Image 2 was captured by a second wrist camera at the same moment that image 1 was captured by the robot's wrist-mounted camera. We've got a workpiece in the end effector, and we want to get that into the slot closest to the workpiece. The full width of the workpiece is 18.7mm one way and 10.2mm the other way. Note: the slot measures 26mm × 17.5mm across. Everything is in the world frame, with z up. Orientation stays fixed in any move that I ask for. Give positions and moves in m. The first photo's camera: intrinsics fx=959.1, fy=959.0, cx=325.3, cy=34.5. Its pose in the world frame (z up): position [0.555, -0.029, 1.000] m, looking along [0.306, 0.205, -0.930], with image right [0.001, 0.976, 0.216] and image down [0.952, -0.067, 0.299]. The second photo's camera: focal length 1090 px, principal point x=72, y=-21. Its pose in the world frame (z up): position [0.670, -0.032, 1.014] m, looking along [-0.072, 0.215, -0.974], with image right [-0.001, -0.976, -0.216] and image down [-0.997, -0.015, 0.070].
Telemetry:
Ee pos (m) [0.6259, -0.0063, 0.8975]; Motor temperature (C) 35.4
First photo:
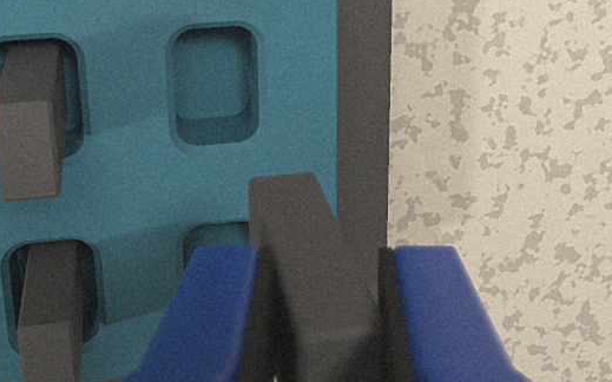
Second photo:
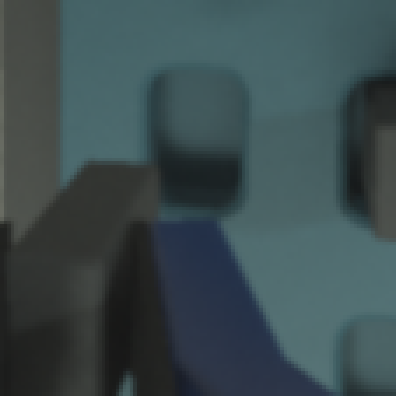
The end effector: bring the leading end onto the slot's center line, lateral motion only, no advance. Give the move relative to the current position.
[-0.0007, -0.0032, 0.0000]
